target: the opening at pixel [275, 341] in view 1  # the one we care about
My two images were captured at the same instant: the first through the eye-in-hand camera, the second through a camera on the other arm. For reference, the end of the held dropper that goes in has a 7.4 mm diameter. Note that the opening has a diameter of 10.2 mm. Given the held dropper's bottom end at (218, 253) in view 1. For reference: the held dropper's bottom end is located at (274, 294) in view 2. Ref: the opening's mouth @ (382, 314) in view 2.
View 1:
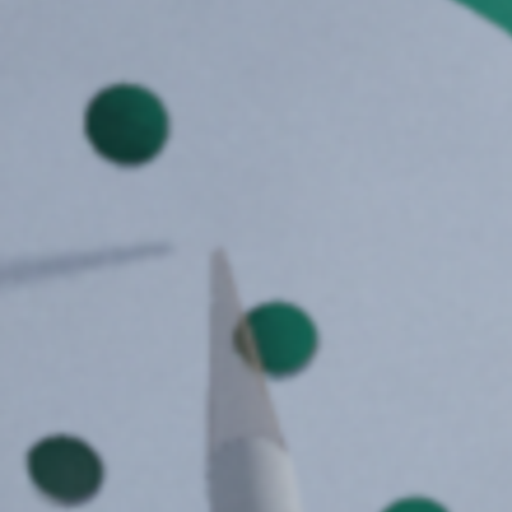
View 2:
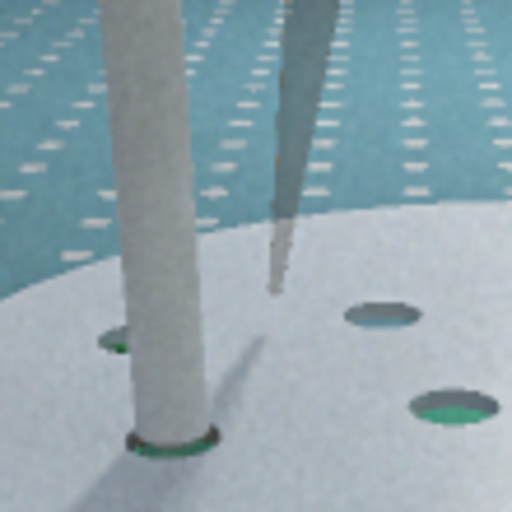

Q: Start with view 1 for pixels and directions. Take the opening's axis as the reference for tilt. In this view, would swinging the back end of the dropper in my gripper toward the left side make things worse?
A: No
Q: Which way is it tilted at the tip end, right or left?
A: left
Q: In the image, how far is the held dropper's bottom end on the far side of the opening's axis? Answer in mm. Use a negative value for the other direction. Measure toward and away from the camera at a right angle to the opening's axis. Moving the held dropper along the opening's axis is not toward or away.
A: -12.3
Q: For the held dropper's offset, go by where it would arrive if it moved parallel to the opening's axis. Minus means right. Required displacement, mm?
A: -6.2 mm
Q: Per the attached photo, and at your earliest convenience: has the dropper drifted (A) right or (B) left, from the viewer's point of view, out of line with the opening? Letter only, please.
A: B
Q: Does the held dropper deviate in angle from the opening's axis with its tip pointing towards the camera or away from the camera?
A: towards
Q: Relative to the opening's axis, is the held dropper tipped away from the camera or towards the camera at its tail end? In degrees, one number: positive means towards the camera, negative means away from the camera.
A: -9
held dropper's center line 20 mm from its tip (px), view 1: (230, 340)
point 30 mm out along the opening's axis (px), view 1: (285, 449)
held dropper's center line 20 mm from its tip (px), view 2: (294, 137)
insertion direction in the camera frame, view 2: [0.00, 0.90, 0.43]
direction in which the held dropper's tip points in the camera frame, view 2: [-0.16, 0.90, 0.41]
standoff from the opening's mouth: 3.6 mm
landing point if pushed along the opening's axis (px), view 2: (275, 322)
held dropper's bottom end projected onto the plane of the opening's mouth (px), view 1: (218, 243)
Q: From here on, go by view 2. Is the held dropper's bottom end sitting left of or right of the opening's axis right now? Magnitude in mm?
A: 13.7 mm left
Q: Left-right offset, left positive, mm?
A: 13.7 mm
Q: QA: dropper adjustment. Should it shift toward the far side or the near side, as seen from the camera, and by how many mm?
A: Far side, 1.8 mm
